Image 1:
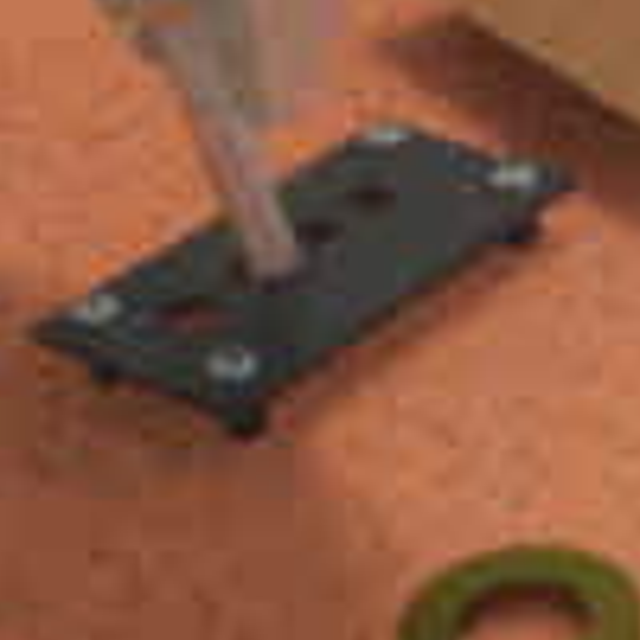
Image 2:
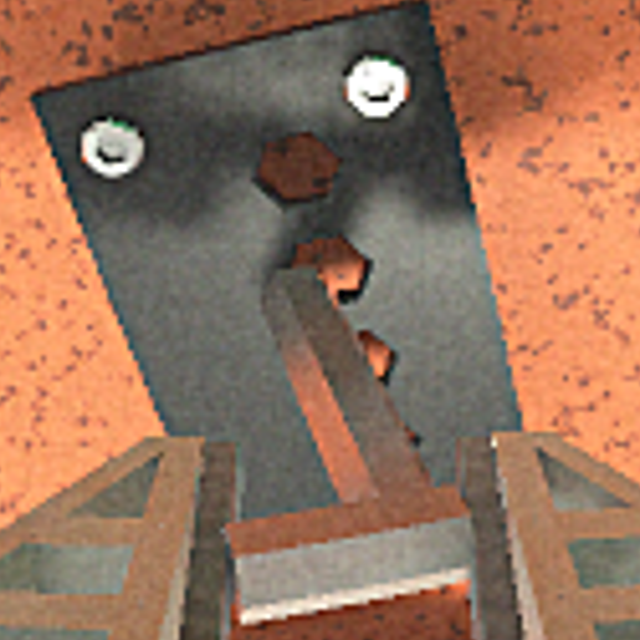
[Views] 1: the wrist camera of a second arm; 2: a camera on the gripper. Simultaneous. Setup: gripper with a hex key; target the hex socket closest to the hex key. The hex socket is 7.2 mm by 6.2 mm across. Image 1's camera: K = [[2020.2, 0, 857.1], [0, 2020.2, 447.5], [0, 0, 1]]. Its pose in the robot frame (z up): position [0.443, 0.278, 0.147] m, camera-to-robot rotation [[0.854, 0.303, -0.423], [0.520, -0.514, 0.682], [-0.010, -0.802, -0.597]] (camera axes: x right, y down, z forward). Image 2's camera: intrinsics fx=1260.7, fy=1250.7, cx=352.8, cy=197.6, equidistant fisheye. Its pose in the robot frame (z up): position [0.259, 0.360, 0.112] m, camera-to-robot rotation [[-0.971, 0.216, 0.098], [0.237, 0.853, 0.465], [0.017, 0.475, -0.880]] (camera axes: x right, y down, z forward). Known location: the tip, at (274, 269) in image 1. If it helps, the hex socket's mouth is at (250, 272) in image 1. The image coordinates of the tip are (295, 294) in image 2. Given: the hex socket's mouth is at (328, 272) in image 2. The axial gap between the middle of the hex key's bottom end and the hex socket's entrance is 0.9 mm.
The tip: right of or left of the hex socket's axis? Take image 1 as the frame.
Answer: right
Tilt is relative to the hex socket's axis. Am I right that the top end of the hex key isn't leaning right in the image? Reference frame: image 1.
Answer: Yes
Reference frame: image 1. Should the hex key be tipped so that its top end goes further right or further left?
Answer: right
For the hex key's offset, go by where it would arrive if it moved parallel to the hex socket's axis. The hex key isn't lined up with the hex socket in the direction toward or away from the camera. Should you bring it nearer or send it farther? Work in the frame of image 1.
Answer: Farther
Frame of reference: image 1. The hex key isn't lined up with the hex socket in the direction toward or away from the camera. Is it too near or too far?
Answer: Too near
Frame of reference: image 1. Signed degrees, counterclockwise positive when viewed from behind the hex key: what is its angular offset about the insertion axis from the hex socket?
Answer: -13.5
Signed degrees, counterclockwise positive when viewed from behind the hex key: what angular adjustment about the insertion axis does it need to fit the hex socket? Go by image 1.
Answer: +13.5
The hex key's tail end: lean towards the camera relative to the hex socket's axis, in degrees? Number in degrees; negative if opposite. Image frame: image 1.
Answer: -11.6
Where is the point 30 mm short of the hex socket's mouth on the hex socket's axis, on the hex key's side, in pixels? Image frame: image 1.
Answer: (199, 40)
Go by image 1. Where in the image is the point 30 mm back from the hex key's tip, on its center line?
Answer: (180, 28)
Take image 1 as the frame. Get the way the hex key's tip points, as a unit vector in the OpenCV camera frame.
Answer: [0.22, 0.86, 0.47]
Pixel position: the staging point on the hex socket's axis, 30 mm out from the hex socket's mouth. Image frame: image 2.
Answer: (328, 509)
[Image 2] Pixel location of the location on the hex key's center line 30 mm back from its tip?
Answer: (396, 509)
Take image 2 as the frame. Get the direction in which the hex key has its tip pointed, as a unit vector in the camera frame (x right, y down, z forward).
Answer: [-0.26, -0.42, 0.87]
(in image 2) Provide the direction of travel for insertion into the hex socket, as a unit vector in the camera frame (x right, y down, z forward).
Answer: [-0.02, -0.47, 0.88]
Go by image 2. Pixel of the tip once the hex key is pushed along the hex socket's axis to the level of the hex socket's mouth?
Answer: (295, 289)
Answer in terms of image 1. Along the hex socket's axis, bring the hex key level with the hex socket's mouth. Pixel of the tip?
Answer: (275, 275)
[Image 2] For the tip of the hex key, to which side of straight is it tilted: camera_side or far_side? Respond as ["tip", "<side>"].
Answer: ["tip", "far_side"]
